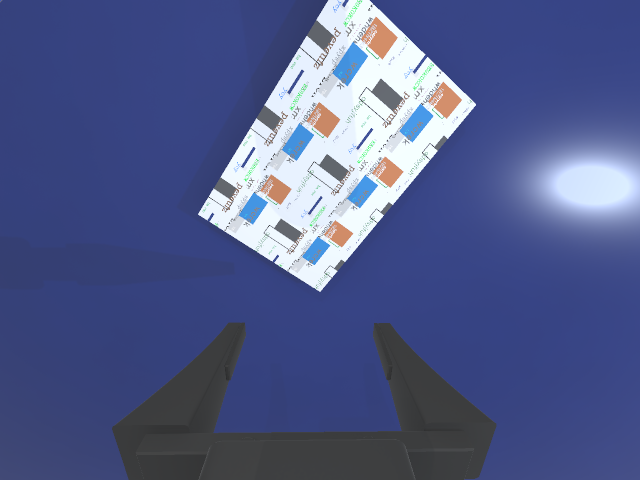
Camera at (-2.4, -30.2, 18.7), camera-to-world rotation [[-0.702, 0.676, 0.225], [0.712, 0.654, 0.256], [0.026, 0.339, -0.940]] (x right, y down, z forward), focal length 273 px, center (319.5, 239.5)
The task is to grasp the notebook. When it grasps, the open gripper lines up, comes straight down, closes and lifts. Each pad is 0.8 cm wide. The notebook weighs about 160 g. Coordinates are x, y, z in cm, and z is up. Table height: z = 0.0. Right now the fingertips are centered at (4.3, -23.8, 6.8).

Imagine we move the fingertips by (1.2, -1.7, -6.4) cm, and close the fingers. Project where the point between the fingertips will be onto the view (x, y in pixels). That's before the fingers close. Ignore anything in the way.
(283, 269)

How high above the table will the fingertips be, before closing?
0.4 cm

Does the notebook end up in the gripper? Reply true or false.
false
